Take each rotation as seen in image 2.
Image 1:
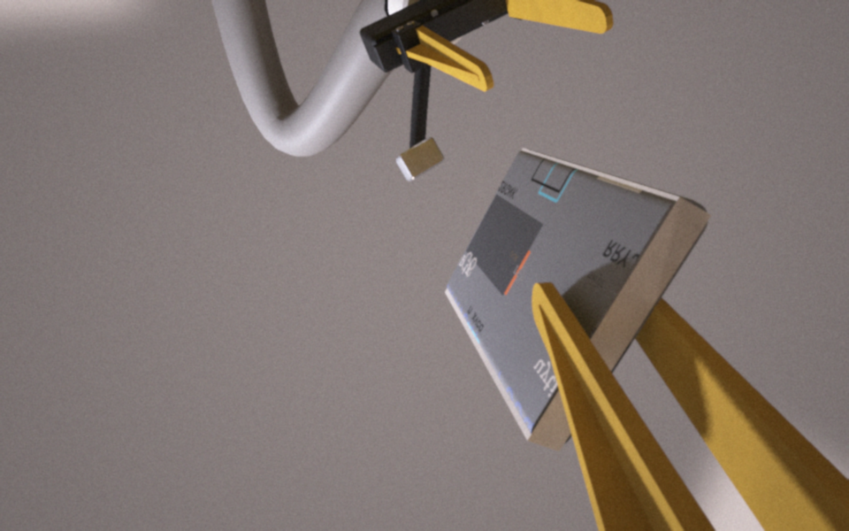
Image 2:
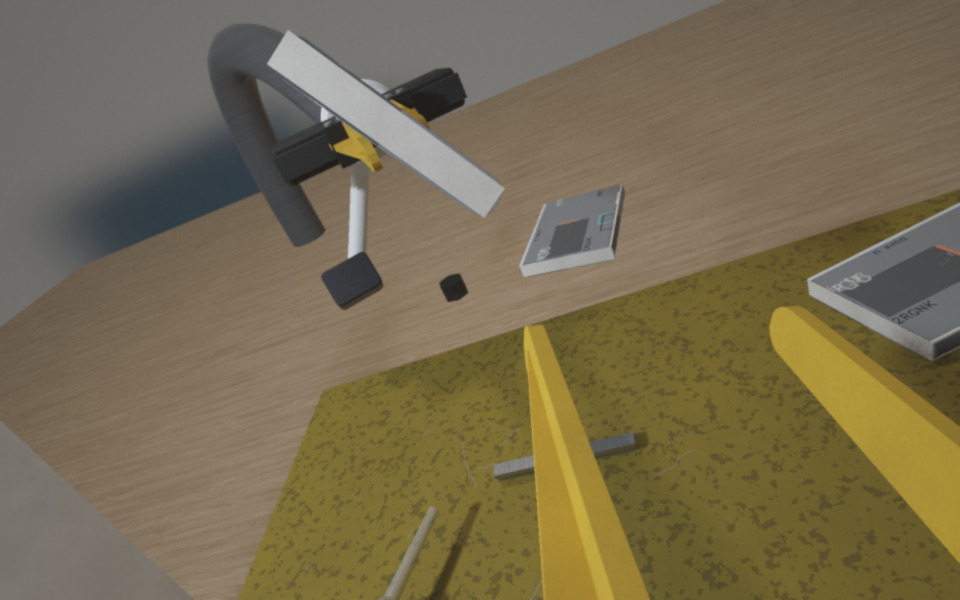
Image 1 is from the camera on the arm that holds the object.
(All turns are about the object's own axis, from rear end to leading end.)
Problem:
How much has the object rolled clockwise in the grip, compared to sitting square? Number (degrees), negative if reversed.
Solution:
-30
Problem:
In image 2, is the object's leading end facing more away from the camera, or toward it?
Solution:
toward
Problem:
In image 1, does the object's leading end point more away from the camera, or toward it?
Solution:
away
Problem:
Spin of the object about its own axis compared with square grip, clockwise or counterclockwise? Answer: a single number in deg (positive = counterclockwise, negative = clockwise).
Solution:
30
